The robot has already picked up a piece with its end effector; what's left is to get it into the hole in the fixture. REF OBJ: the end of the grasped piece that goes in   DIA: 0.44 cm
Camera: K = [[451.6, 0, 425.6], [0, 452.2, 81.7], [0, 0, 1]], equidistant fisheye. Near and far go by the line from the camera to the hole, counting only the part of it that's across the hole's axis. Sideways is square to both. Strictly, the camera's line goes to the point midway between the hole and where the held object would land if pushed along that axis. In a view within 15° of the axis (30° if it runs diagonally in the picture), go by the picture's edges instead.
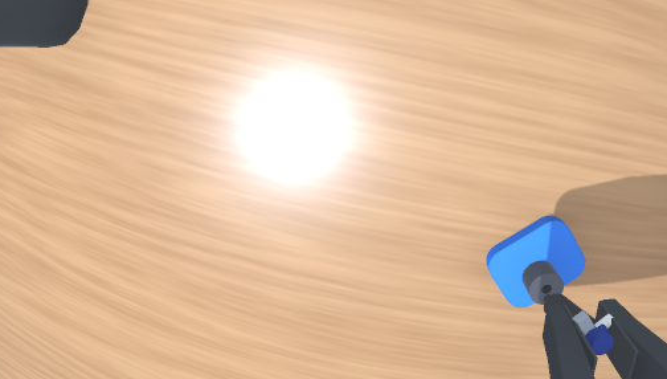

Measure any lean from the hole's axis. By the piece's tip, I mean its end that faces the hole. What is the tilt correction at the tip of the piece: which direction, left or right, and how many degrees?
Right, 9.5°
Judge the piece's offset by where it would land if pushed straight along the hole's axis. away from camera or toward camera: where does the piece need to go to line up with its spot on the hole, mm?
away from camera, 3.1 mm
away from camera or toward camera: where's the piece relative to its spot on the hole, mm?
toward camera, 3.1 mm
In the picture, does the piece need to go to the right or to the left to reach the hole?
It needs to go to the right.
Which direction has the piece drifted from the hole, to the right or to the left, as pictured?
It has drifted to the left.
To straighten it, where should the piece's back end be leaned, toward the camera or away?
It should be leaned away from the camera.
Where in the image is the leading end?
(547, 298)
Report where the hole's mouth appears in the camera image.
(546, 289)
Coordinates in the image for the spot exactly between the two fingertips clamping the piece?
(579, 318)
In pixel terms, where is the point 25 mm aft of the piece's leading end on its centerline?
(571, 318)
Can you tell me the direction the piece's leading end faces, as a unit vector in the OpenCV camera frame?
[-0.13, 0.11, 0.98]
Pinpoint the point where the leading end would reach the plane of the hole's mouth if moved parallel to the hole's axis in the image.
(540, 286)
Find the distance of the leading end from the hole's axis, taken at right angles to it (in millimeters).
3.6
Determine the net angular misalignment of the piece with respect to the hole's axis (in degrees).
10.8
